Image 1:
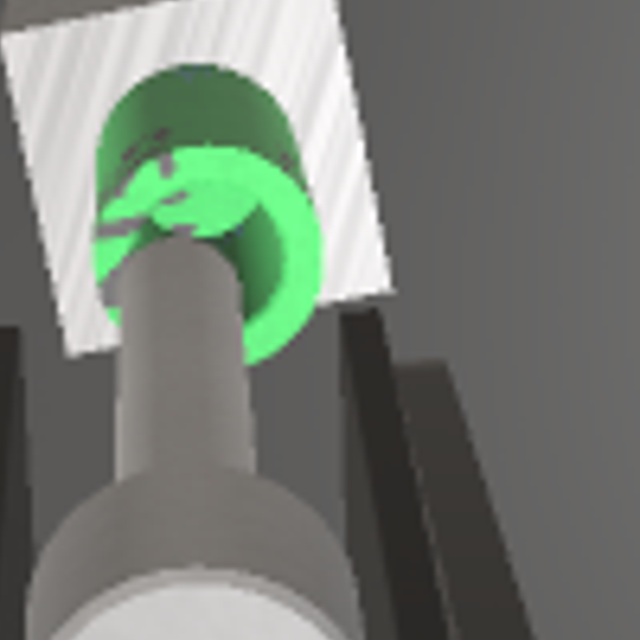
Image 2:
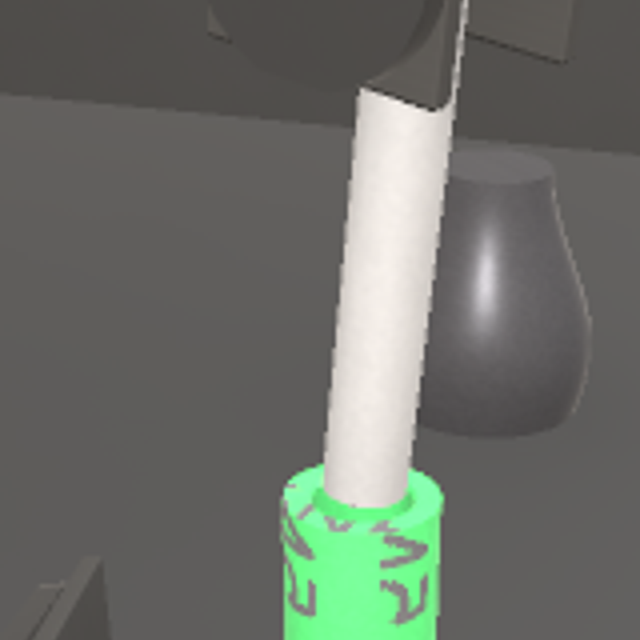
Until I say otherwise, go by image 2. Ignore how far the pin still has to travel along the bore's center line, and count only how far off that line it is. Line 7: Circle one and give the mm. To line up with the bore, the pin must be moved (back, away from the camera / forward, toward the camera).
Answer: Back, away from the camera, 2.3 mm
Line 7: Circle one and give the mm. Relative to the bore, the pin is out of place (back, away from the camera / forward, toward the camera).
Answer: Forward, toward the camera, 2.3 mm
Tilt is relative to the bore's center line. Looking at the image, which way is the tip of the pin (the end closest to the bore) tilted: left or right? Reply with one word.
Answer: left
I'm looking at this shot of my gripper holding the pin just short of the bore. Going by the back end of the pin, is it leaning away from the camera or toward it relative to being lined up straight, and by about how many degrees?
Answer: Toward the camera, 4°
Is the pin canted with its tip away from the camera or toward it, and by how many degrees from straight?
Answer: Tip away from the camera, 4°
